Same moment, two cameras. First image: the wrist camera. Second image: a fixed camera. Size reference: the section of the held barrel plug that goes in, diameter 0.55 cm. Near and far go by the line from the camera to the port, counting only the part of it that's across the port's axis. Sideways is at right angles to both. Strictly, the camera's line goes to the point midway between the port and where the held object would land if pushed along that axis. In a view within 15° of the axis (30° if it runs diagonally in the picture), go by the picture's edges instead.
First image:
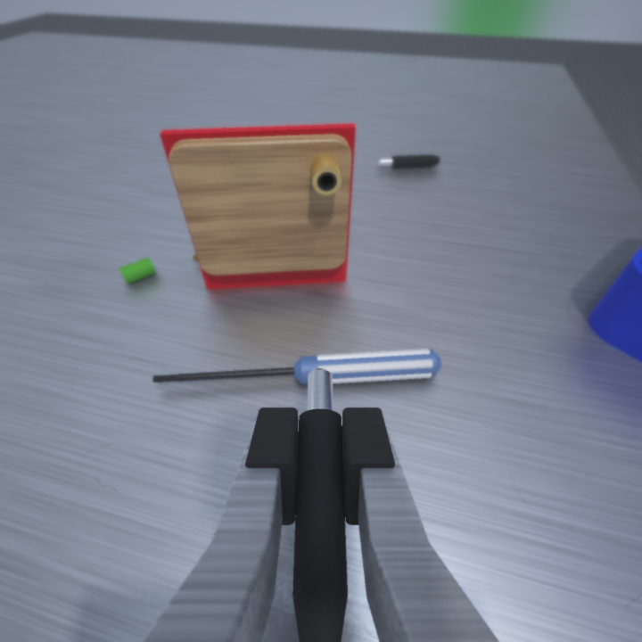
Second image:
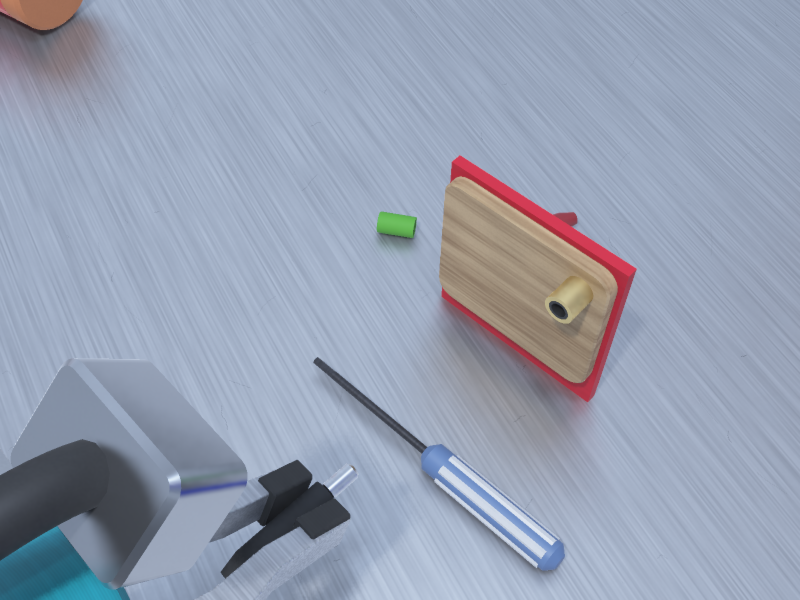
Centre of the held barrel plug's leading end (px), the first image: (320, 372)
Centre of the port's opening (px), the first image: (326, 181)
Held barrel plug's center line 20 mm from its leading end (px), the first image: (320, 461)
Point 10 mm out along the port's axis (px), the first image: (329, 194)
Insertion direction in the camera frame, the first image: [-0.08, -0.73, 0.68]
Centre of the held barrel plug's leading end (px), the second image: (354, 468)
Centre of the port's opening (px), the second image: (558, 310)
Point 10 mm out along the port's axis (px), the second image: (540, 328)
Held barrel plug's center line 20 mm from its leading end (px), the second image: (303, 513)
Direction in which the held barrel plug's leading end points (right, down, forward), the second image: [0.73, -0.59, 0.34]
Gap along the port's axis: 88.9 mm
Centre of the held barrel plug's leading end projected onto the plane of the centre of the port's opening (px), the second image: (535, 294)
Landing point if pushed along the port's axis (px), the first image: (301, 183)
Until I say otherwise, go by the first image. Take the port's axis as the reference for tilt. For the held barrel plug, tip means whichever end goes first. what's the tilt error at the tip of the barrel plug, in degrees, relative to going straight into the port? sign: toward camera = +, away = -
+4°
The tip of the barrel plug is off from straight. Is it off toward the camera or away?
toward
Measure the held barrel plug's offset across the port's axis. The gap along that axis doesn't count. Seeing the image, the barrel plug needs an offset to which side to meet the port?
The right
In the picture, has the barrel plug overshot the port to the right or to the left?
It has overshot to the left.
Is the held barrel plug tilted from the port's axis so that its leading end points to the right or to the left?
Right
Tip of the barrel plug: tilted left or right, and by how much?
Right by 5°
